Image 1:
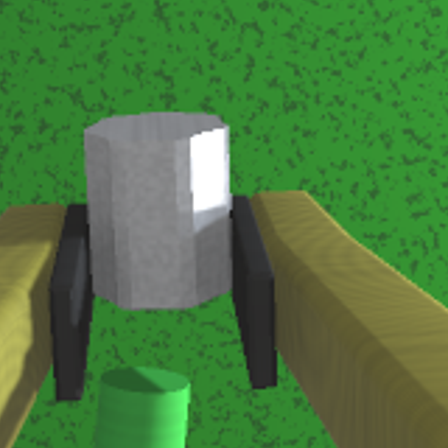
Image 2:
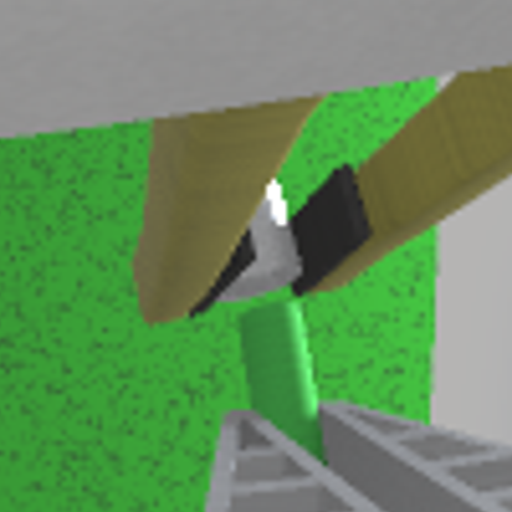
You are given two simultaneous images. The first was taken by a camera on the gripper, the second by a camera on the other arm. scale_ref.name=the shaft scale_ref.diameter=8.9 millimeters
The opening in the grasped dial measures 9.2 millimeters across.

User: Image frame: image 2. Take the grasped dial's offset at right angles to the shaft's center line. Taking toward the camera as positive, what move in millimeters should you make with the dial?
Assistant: 8 mm

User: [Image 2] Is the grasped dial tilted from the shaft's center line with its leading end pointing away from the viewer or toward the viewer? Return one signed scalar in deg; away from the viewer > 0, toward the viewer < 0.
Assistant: 9.8

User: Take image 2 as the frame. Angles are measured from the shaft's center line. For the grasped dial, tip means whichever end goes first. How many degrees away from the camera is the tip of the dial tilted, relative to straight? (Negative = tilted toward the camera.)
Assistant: 9.8°

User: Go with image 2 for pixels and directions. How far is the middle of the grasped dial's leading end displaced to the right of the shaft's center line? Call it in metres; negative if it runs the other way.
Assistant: -0.001

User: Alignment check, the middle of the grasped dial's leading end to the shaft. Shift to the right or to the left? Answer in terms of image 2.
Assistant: right
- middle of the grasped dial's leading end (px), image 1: [163, 287]
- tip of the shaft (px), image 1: [145, 379]
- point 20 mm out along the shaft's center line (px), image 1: [162, 178]
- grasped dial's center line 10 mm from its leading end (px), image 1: [159, 194]
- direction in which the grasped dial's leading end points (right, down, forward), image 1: [0.03, 0.98, 0.17]
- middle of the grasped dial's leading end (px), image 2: [254, 286]
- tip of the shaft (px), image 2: [268, 315]
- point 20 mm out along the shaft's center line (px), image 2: [245, 189]
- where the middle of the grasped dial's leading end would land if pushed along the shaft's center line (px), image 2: [262, 335]
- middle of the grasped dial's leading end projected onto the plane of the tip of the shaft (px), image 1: [157, 360]
